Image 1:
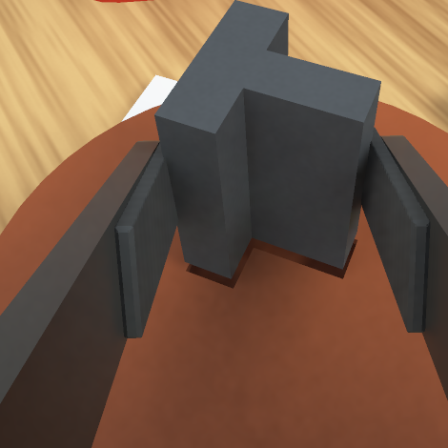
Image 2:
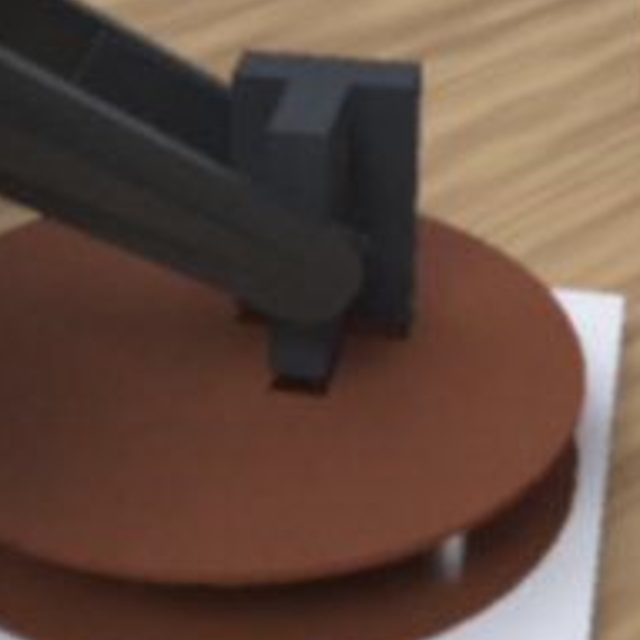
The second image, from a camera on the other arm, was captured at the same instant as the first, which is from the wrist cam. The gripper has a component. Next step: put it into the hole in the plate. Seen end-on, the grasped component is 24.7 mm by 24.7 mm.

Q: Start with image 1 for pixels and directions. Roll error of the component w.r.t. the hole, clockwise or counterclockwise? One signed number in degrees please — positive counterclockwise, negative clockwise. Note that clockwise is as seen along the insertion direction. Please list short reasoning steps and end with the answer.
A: Across its leading end, its midline runs from (216, 204) to (350, 250)
Matched to the hole, that would run from (216, 204) to (350, 250)
So it's rolled about 0°
Final answer: 0

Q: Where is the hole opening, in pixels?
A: (282, 235)

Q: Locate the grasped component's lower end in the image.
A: (281, 226)

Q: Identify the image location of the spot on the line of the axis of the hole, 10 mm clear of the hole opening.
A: (282, 202)

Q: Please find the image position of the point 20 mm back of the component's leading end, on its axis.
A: (281, 153)

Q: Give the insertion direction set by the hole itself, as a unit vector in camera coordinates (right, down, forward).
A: [0.01, 0.65, 0.76]

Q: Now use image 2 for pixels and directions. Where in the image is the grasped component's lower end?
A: (314, 327)

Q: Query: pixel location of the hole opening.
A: (314, 345)

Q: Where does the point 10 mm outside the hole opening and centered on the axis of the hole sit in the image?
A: (314, 283)

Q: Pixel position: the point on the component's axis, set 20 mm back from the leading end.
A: (314, 201)

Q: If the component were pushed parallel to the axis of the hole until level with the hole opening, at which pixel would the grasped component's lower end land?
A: (314, 344)

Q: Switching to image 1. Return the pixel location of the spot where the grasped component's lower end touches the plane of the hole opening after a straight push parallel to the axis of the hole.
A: (281, 235)

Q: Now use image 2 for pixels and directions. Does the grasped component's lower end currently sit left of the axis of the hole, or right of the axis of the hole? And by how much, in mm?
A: 0.1 mm left
